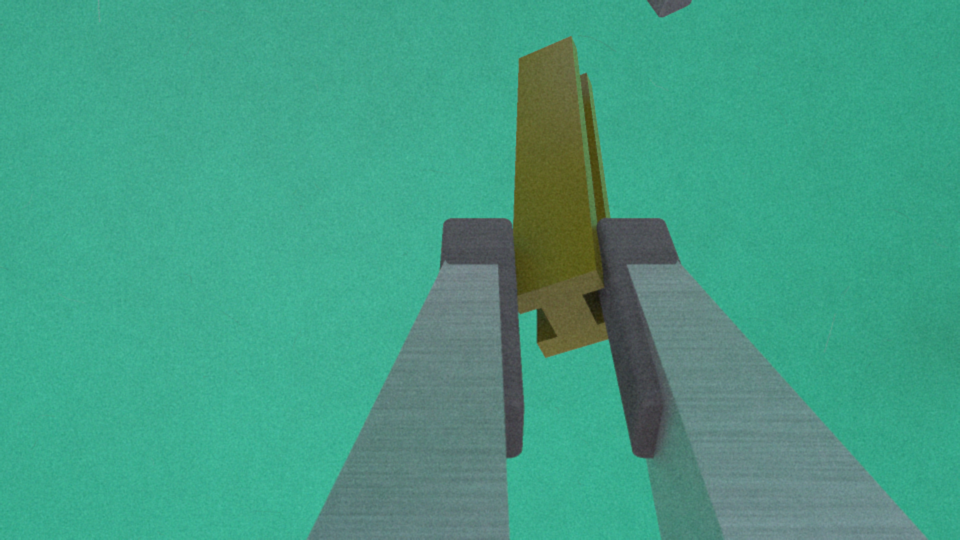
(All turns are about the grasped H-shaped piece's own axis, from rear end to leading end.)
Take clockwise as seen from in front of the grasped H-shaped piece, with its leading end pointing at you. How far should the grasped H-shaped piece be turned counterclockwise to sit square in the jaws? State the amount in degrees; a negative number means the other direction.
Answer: 26
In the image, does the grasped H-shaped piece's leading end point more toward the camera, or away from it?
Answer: away
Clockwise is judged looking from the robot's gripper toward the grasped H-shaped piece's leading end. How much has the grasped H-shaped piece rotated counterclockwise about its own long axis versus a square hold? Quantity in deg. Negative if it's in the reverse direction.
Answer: 26
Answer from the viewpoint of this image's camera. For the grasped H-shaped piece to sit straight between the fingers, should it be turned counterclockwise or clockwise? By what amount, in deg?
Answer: 26° clockwise
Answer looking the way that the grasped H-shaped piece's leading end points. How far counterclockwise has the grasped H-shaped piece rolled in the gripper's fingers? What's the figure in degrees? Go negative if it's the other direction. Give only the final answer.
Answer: 26
